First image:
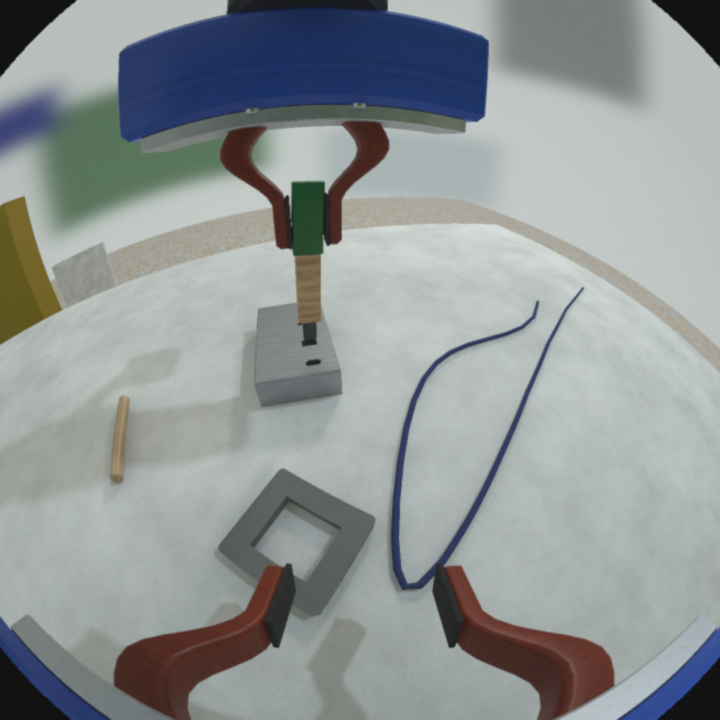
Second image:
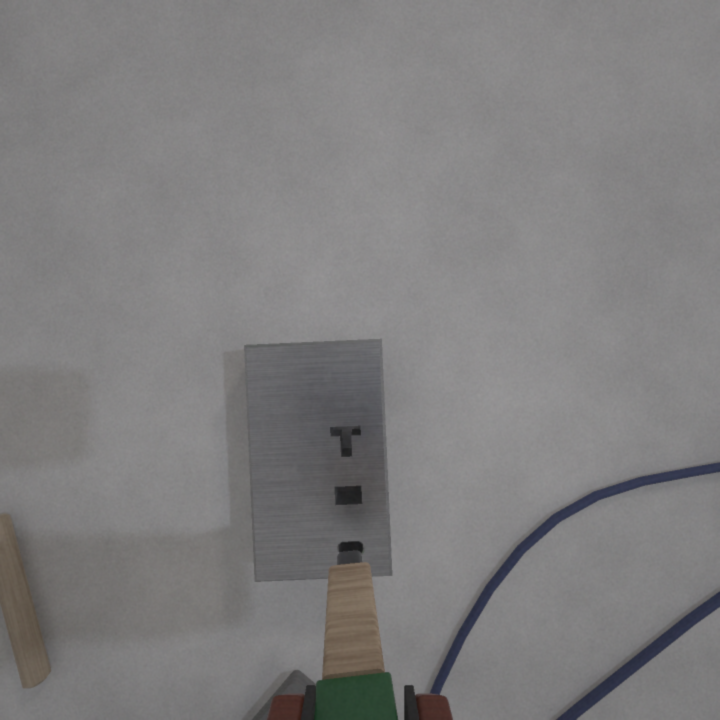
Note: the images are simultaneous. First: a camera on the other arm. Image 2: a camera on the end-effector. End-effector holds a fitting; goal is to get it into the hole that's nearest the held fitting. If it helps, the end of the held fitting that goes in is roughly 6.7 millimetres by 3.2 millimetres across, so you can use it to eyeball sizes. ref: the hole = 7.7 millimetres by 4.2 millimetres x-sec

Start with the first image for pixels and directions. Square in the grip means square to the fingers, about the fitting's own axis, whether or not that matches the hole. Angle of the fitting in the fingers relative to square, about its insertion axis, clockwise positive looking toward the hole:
-4°

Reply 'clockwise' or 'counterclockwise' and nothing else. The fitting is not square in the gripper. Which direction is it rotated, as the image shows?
counterclockwise

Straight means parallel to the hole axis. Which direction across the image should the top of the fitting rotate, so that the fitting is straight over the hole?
Left

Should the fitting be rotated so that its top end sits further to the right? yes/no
no

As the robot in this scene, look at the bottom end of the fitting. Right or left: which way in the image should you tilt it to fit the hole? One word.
right

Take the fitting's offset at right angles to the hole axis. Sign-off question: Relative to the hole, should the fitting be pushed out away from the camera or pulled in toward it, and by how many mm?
In toward the camera, 4 mm

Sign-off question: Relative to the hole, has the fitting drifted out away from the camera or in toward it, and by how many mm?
Out away from the camera, 4 mm

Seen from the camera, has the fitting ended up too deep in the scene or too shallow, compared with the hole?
Too deep
